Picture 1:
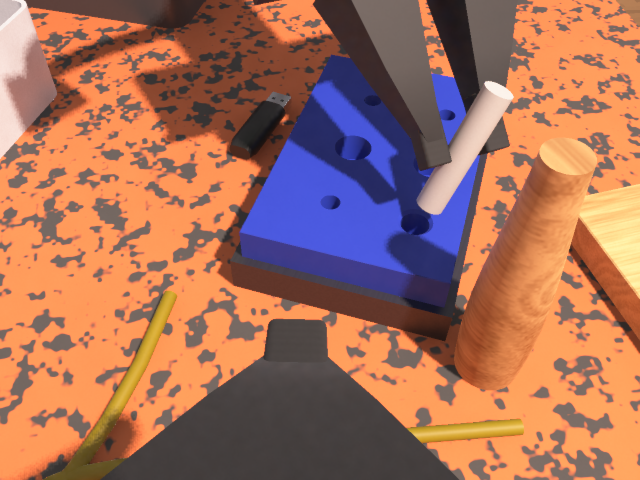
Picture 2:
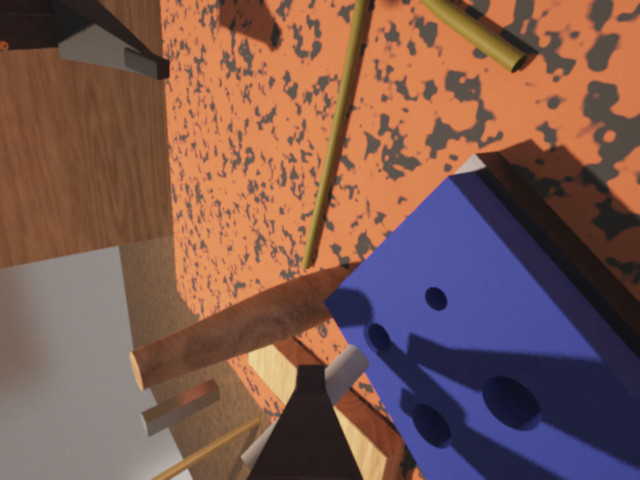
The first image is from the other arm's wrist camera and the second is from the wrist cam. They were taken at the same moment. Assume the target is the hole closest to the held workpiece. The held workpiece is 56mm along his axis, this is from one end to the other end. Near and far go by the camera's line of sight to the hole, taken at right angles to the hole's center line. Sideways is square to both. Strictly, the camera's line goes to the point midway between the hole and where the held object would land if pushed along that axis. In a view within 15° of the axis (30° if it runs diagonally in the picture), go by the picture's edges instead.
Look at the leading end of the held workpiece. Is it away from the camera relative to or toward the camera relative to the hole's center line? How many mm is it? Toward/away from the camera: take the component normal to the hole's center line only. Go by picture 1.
1.8 mm away
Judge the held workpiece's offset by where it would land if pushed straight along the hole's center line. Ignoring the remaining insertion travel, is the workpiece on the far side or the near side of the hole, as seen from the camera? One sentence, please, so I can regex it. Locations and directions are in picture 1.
It is on the far side.
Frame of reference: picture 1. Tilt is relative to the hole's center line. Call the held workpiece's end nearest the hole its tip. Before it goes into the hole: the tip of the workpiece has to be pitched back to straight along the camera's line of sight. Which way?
Away from the lens
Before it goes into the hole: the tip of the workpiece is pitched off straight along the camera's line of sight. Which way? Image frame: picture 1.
Toward the lens
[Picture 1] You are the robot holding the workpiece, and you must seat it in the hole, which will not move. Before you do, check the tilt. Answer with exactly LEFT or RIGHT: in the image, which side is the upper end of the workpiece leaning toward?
RIGHT
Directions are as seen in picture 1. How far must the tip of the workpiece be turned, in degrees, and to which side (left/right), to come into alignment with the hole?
17.1 degrees, right
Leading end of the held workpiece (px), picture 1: x=429, y=205
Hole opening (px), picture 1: x=415, y=221
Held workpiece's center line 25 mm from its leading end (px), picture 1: x=458, y=157
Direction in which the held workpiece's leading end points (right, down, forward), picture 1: [-0.35, 0.71, 0.61]
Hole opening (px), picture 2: x=376, y=338
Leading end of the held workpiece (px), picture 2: x=358, y=355
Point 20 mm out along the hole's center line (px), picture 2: x=343, y=358
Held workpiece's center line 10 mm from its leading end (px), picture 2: x=342, y=373
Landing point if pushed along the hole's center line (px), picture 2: x=374, y=346
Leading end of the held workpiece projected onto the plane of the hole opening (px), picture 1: x=426, y=220
